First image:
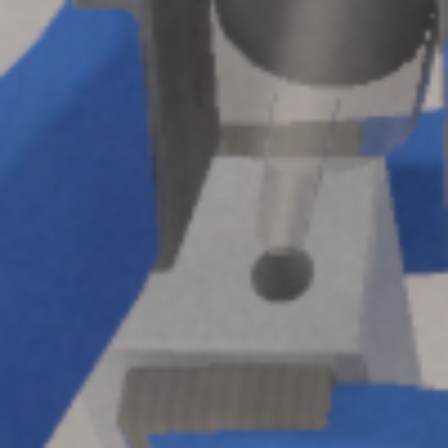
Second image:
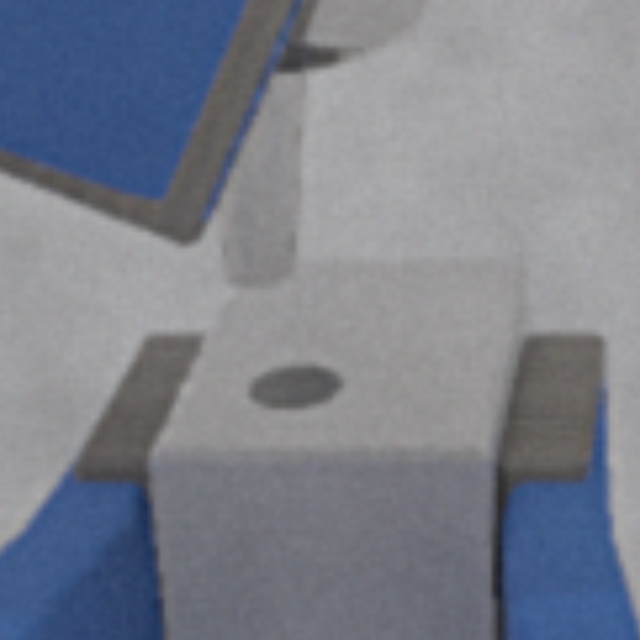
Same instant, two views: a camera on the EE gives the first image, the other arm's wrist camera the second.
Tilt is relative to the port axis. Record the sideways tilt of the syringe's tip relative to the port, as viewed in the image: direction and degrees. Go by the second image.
Left, 4°
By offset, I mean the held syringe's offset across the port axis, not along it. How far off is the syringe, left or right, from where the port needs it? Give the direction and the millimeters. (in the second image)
1.6 mm left
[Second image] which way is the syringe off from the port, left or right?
left
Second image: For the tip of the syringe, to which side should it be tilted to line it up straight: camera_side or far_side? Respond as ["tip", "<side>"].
["tip", "camera_side"]
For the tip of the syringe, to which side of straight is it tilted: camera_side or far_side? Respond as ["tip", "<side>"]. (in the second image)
["tip", "far_side"]
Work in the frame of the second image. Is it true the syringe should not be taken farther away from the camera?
No
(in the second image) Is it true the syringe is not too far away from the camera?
Yes
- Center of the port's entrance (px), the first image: [282, 273]
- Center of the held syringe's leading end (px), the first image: [281, 235]
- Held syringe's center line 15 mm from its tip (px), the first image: [301, 123]
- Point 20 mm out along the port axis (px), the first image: [251, 150]
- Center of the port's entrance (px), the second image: [295, 387]
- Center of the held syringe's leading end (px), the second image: [258, 265]
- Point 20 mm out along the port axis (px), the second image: [272, 85]
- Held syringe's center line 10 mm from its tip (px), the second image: [259, 130]
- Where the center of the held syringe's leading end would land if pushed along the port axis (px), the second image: [269, 396]
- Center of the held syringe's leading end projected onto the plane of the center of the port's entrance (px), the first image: [294, 287]
